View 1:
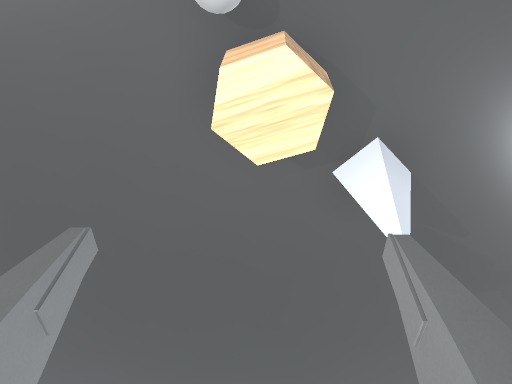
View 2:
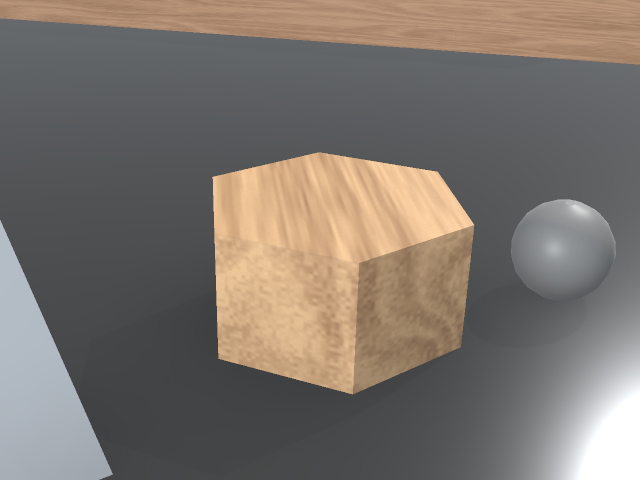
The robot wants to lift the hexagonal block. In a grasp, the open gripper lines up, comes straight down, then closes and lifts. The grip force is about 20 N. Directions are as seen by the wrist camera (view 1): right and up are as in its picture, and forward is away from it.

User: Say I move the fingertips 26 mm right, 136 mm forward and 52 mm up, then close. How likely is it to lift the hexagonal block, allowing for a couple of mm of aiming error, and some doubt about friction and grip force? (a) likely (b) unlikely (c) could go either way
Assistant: c

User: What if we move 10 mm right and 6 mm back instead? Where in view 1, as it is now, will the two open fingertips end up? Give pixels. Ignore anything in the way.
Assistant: (118, 240) and (422, 247)

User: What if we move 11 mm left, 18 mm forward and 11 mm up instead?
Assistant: (87, 205) and (341, 210)

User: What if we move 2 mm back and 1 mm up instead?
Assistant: (93, 236) and (386, 243)

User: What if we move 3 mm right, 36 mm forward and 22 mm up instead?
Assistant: (137, 179) and (364, 183)

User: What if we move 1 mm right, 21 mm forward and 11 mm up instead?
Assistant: (119, 205) and (368, 209)

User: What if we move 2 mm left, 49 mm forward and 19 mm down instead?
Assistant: (135, 265) and (344, 270)

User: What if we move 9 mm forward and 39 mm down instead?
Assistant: (105, 340) and (376, 349)
